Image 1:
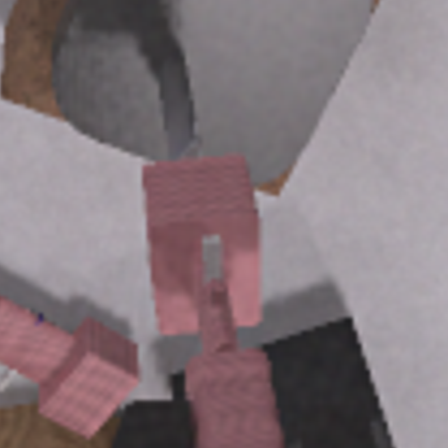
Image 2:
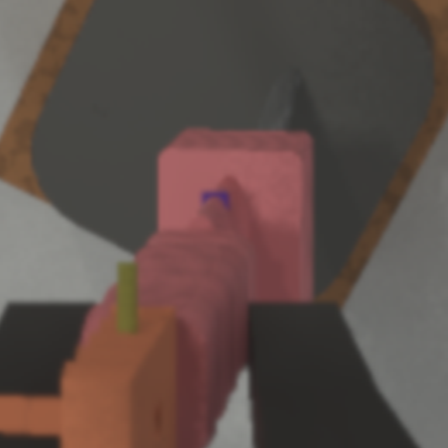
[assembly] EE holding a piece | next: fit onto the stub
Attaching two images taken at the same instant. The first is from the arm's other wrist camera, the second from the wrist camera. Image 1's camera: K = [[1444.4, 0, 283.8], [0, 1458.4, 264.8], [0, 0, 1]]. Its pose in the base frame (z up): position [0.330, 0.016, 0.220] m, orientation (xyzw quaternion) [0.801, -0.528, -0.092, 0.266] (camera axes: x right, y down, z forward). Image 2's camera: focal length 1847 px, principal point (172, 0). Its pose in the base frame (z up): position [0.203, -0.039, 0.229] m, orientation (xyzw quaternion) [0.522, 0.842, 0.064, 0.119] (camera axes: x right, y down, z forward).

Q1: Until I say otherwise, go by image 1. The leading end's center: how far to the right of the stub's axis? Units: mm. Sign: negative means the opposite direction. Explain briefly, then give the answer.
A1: Leading end at (196, 213), stub at (187, 166)
Gap along the axis ≈ 11.4 mm
Pushed straight on, it lands at (188, 166)
Its miss has a component of 1.6 px to the right
Scale that way ≈ 8.27 px/mm
Offset = 1.6 / 8.27 = 0.2 mm
Final answer: 0.2

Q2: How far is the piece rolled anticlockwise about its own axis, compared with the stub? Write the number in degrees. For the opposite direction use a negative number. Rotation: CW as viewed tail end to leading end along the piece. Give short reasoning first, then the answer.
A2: Across its leading end, its midline runs from (145, 218) to (246, 208)
Matched to the stub, that would run from (149, 199) to (241, 226)
So it's rolled about 27° anticlockwise
Final answer: 27

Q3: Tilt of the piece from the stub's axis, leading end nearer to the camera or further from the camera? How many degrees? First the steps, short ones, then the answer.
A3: Leading end at (196, 213)
30 mm back along its center line: (230, 403)
If it were straight, that would be at (221, 367)
The difference has a component of 38.8 px further from the camera
At about 8.27 px/mm, that's 38.8 / 8.27 = 4.7 mm
Its tail end leans asin(4.7 / 30) = 9° that way, so its leading end points nearer to the camera
Final answer: 9° nearer
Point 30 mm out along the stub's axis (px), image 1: (209, 302)
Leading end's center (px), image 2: (245, 220)
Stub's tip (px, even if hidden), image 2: (259, 178)
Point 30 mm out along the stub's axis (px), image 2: (225, 303)
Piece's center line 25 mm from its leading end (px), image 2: (205, 286)
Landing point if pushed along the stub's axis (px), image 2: (256, 178)
